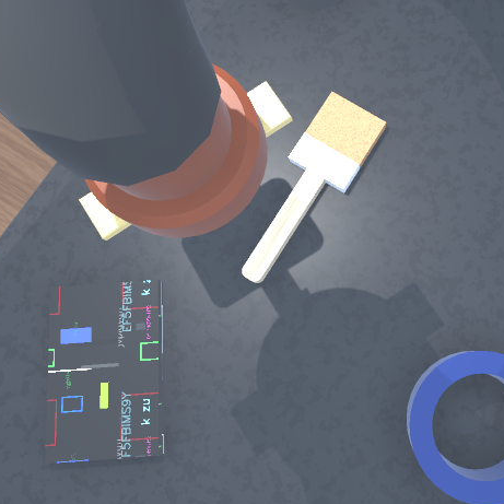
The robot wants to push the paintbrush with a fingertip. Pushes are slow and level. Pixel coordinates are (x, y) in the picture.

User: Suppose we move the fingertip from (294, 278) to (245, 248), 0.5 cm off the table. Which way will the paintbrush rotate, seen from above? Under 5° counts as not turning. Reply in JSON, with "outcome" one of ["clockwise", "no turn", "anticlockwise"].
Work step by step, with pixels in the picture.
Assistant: In the picture, it goes mostly left.
The center of mass is at (318, 172).
The push's line passes below the center of mass.
Pushing left, below the center of mass, turns it clockwise.
Answer: {"outcome": "clockwise"}
